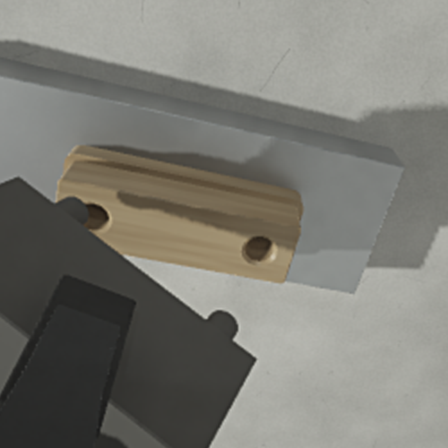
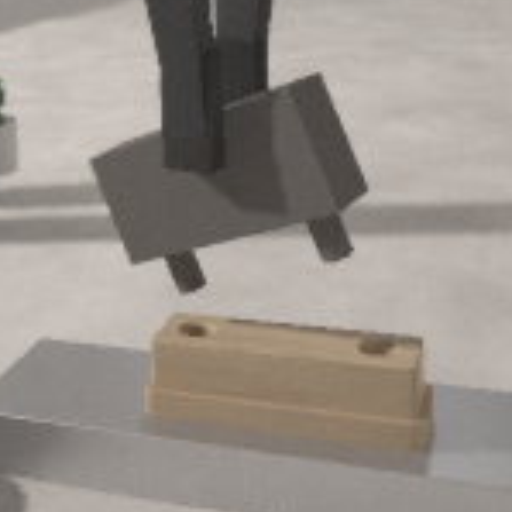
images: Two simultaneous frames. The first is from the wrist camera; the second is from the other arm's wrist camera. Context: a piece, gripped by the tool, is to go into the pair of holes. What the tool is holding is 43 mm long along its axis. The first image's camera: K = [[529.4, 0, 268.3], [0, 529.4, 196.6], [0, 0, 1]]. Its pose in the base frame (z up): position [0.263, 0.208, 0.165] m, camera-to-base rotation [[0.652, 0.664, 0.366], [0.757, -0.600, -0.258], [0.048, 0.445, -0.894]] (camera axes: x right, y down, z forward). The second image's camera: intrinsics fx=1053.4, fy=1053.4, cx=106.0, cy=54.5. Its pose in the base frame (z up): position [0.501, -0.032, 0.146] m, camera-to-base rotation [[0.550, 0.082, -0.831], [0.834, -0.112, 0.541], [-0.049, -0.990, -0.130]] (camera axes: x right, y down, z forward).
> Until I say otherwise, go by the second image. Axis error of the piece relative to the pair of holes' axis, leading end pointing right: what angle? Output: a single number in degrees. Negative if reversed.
21
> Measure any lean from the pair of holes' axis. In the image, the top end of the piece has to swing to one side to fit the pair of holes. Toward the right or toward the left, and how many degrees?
Toward the right, 21°
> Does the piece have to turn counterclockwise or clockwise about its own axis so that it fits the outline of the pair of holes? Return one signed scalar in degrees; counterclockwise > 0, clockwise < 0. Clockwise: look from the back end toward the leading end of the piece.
17
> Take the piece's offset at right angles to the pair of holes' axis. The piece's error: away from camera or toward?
Away from the camera.
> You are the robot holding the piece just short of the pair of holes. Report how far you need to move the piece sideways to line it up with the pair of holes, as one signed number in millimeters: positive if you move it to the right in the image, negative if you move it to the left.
+5.3 mm
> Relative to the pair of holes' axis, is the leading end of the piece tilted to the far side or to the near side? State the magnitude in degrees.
6° to the near side
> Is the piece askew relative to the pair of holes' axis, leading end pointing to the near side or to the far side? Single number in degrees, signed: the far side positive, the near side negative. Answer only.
-6
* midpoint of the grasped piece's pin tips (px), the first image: x=149, y=266
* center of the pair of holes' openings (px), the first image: x=178, y=235
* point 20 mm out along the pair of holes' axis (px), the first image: x=169, y=276
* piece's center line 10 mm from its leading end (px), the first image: x=127, y=285
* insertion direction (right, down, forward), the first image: [-0.05, -0.45, 0.89]
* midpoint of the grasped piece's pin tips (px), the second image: x=261, y=274
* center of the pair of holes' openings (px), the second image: x=284, y=338
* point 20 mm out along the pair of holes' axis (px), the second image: x=282, y=262
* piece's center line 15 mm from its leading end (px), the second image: x=239, y=219
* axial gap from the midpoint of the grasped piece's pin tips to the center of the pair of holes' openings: 16.6 mm
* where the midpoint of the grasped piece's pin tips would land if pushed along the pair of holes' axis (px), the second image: x=263, y=336
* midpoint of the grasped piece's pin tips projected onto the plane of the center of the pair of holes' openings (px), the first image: x=158, y=232
